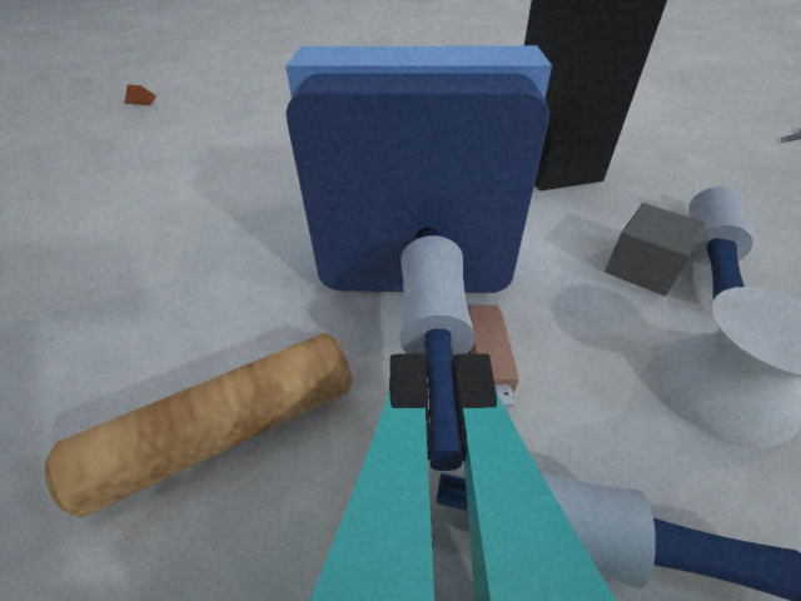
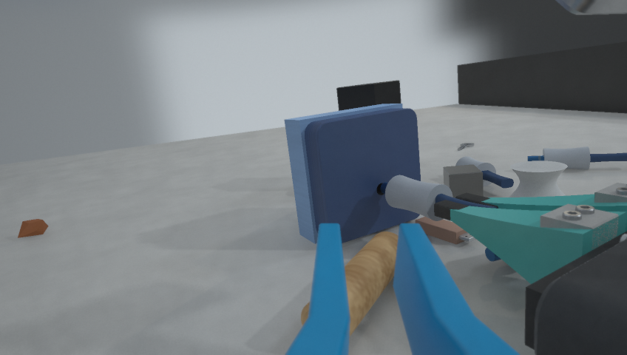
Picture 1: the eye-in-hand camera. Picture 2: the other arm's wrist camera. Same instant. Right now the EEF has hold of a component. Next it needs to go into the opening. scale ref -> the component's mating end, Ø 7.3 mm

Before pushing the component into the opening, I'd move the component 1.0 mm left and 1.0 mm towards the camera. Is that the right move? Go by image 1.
Not yet. That move goes the wrong way. Move the component 1.0 mm left and 1.0 mm away from the camera. Then slide it straight in.
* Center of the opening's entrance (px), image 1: (427, 236)
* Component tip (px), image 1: (430, 237)
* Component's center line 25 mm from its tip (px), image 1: (433, 286)
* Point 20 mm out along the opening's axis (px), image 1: (427, 273)
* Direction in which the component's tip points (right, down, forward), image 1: [0.00, -0.70, 0.71]
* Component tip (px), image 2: (384, 187)
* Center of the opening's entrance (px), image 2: (381, 189)
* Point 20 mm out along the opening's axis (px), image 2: (401, 194)
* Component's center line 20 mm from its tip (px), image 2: (406, 193)
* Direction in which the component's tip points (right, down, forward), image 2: [-0.50, -0.15, 0.85]
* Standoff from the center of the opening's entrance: 1.9 mm
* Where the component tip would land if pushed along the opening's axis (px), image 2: (382, 187)
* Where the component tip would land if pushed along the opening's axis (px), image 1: (430, 234)
